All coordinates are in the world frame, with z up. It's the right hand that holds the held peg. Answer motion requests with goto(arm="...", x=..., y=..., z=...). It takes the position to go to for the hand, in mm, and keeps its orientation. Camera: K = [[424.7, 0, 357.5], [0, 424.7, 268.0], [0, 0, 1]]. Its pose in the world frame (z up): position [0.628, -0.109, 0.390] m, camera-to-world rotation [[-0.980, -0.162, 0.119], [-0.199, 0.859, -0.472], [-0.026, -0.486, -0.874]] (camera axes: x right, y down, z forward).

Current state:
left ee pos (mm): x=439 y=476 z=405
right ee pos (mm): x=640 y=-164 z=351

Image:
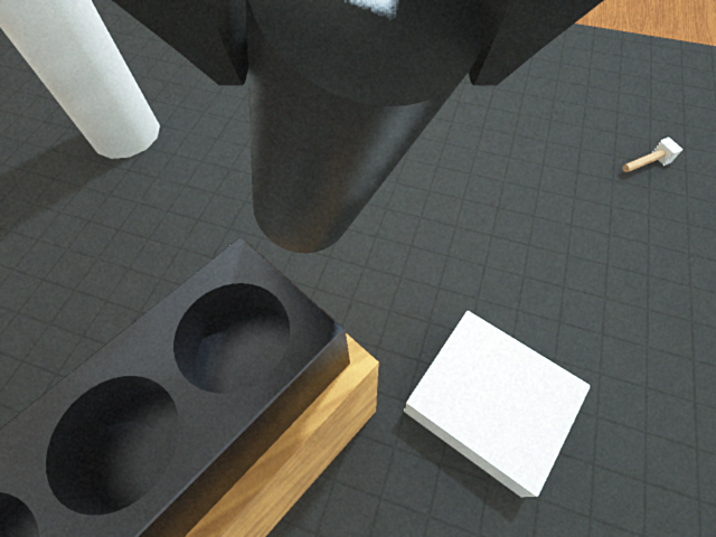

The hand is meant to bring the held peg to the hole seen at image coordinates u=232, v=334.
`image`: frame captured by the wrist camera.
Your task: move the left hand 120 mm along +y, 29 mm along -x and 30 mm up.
goto(arm="left", x=410, y=596, z=435)
